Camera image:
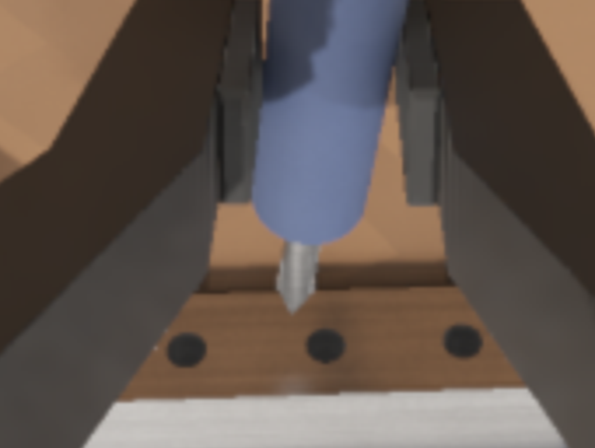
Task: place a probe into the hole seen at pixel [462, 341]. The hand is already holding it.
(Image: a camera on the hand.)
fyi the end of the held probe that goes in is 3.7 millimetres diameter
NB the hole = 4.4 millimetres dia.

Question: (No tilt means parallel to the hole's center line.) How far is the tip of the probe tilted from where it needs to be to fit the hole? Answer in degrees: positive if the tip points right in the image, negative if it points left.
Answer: -4.8°
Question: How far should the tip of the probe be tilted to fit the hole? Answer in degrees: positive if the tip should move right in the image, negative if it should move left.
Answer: +4.8°
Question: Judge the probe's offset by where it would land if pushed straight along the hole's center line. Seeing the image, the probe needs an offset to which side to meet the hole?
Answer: The right
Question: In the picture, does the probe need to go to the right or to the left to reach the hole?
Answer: It needs to go to the right.
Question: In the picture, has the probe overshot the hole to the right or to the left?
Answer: It has overshot to the left.
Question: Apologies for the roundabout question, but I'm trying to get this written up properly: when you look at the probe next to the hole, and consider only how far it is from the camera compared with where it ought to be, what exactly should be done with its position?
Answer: Move it farther from the camera
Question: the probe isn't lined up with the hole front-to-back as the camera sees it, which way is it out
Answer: forward, toward the camera
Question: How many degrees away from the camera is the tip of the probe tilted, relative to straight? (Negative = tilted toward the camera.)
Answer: 3.5°
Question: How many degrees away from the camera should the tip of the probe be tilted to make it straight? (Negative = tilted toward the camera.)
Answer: -3.5°
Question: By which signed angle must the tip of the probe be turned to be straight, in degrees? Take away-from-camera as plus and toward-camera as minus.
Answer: -3.5°
